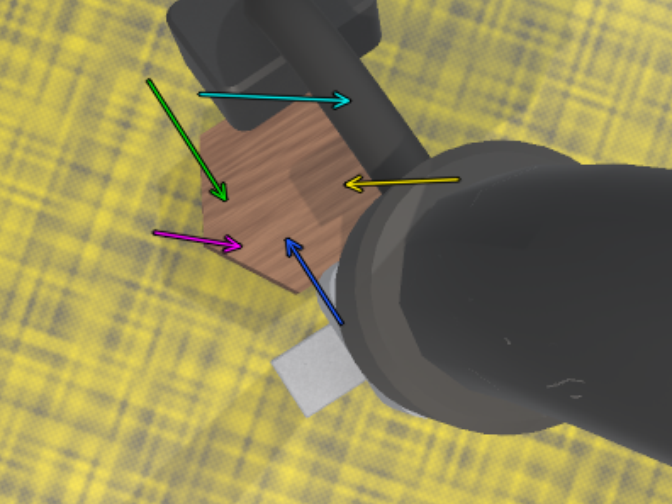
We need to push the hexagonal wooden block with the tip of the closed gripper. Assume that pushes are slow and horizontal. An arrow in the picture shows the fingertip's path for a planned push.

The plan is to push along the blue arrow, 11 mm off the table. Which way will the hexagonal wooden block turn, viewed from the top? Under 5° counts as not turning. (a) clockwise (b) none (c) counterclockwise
a
